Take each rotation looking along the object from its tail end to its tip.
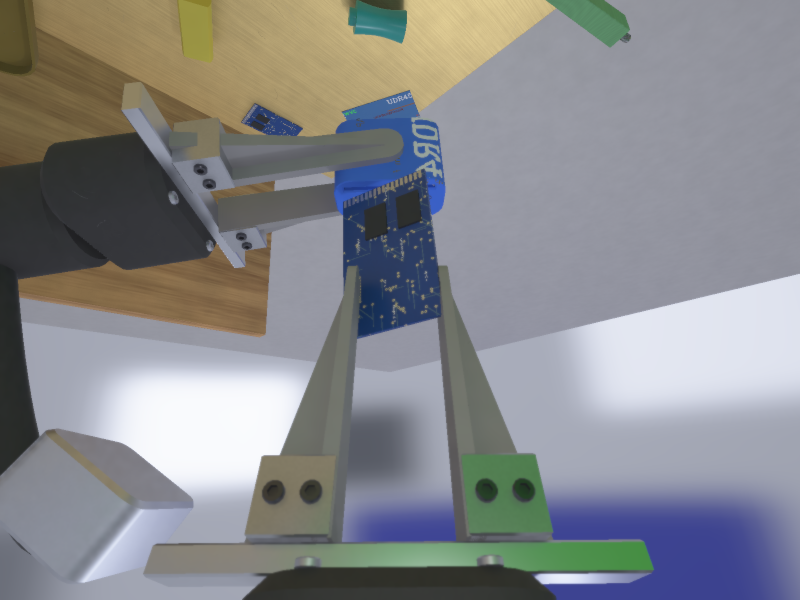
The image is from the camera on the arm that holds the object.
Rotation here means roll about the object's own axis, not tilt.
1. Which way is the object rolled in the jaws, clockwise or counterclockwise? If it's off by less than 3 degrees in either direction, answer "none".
Counterclockwise
